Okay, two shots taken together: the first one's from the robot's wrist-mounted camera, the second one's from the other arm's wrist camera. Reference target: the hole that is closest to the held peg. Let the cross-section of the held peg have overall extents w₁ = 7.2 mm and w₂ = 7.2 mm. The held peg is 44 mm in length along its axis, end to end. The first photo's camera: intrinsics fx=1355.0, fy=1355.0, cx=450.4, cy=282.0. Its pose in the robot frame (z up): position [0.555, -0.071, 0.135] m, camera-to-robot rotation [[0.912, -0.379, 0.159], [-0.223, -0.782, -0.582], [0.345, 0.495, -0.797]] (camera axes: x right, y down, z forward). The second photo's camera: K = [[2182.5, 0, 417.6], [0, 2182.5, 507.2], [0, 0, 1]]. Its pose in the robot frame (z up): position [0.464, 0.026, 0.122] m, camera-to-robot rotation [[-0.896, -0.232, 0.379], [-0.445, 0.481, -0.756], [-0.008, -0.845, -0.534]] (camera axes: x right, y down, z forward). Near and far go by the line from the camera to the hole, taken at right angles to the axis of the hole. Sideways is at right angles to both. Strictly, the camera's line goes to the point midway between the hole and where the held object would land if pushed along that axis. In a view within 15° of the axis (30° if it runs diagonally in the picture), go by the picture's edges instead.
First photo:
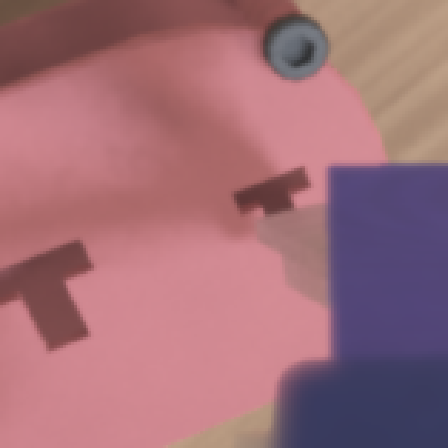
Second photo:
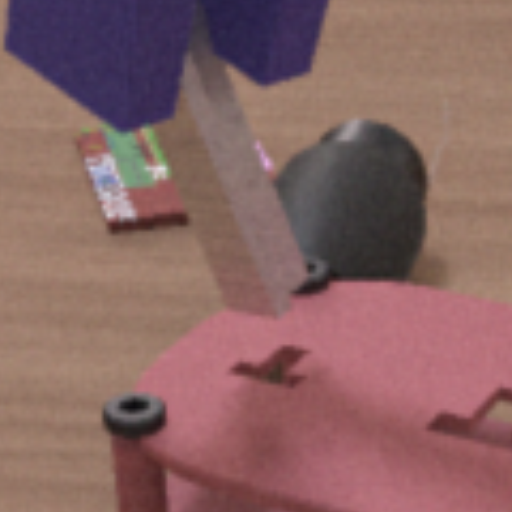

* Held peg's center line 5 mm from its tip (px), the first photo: [316, 258]
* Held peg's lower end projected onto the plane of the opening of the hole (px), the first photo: [273, 208]
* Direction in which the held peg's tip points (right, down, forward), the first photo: [-0.52, -0.24, 0.82]
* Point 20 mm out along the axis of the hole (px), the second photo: [269, 180]
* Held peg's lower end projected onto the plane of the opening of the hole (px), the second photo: [280, 366]
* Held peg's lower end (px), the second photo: [277, 295]
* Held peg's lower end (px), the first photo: [294, 246]
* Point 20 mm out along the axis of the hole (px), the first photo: [334, 312]
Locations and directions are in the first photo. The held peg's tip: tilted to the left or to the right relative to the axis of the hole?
Left
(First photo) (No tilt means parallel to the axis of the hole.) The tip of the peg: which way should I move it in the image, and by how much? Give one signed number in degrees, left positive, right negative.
-16°
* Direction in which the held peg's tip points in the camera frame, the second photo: [0.31, 0.78, 0.54]
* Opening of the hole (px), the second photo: [278, 363]
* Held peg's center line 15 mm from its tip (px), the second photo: [222, 163]
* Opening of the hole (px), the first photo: [279, 210]
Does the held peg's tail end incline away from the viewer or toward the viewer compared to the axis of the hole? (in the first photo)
Toward
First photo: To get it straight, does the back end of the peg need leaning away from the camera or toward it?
Away from the camera
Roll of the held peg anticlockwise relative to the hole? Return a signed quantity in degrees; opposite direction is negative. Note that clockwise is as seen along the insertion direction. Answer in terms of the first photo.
-14
